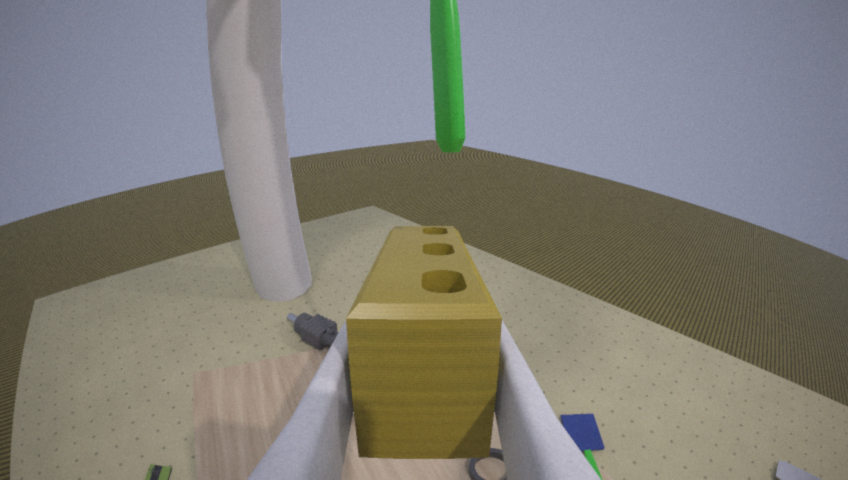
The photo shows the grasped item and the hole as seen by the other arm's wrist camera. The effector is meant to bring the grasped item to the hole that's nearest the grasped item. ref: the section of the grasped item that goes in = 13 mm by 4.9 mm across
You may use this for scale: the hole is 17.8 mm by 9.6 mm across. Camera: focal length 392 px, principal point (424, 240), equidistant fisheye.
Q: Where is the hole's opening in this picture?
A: (438, 248)

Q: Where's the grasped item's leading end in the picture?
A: (450, 152)

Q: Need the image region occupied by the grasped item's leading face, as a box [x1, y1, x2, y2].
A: [442, 151, 459, 152]

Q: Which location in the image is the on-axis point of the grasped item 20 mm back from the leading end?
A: (447, 85)

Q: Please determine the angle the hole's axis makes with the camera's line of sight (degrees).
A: 78

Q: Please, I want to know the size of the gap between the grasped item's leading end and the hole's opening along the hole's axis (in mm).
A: 29.2

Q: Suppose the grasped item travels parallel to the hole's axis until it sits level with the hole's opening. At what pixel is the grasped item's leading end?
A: (449, 248)

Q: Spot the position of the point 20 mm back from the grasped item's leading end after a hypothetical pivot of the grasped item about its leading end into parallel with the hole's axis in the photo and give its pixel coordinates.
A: (450, 86)

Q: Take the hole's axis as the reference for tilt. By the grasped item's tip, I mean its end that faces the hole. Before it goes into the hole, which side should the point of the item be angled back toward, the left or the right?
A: It should be angled back toward the left.

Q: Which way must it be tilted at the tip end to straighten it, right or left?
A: left

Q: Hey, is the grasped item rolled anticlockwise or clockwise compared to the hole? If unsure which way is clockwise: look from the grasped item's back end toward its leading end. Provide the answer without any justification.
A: anticlockwise

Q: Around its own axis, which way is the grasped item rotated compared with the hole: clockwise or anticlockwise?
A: anticlockwise
